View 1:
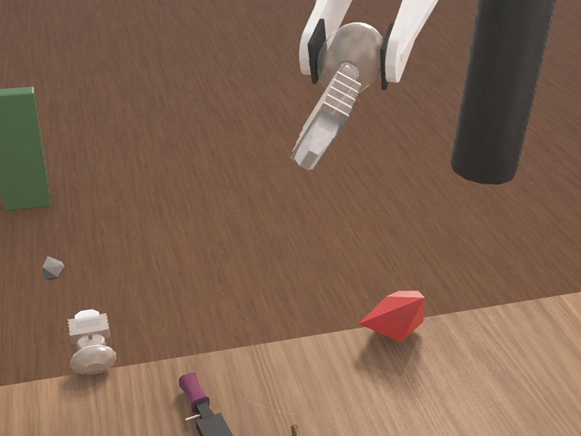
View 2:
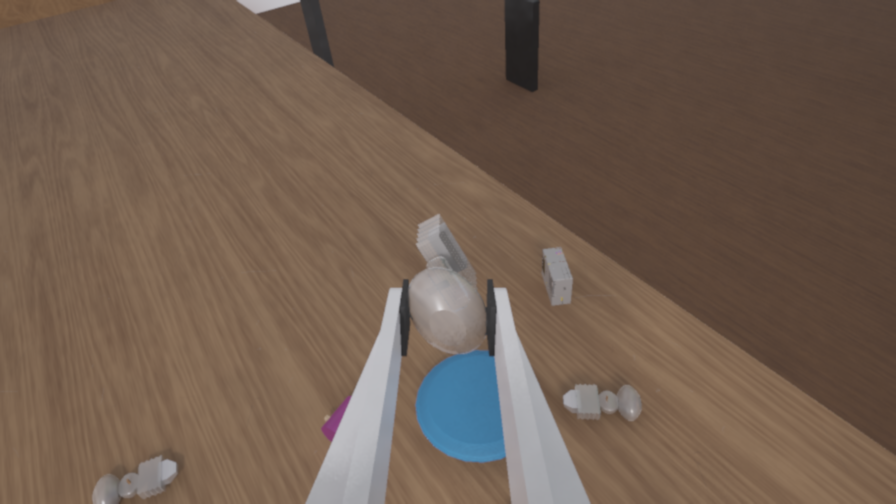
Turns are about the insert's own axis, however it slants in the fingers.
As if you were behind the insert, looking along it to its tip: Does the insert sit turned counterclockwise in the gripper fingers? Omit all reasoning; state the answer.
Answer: yes
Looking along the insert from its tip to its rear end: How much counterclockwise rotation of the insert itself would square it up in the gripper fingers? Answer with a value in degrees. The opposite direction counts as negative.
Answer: 30
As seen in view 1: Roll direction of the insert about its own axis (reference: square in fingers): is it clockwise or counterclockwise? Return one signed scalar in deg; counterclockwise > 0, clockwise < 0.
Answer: -30
